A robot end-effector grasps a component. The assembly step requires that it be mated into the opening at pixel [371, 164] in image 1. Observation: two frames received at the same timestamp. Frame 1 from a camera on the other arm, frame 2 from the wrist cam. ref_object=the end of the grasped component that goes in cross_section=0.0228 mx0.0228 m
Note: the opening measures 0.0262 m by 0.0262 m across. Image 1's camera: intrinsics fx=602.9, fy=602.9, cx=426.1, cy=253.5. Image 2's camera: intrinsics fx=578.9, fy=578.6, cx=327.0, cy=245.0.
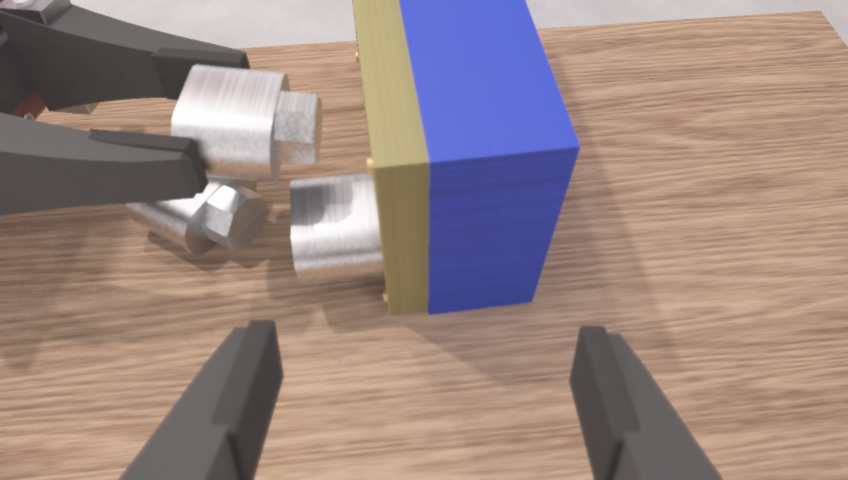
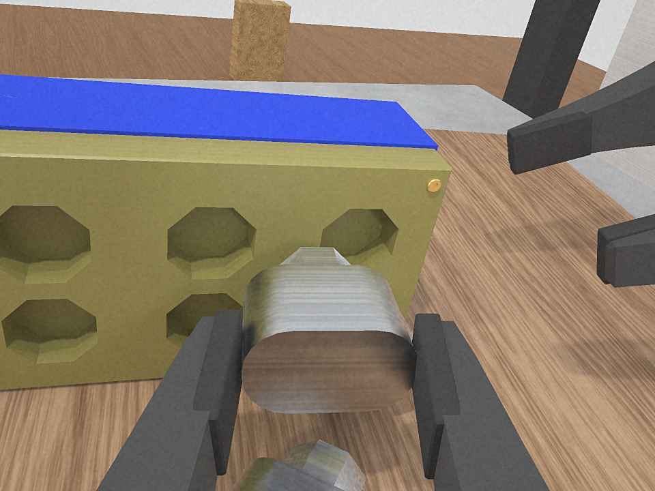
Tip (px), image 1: [318, 130]
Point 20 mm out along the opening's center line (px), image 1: [310, 170]
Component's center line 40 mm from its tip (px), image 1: [198, 119]
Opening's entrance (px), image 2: [358, 243]
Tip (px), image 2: [314, 279]
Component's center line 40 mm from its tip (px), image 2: [330, 366]
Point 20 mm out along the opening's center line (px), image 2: [378, 280]
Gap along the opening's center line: 16.7 mm
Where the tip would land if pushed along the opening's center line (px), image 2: [302, 247]
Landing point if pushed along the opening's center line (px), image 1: [367, 125]

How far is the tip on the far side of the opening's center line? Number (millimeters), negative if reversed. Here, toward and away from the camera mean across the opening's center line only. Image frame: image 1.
14.1

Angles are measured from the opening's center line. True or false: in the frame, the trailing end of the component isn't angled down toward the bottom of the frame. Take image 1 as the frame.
True

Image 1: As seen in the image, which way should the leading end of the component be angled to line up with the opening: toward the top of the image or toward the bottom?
top

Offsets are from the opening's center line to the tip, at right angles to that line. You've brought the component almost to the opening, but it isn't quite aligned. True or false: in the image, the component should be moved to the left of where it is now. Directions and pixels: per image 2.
False

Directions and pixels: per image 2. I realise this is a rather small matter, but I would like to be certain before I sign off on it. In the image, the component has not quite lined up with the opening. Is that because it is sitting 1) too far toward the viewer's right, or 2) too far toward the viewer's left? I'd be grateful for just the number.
2
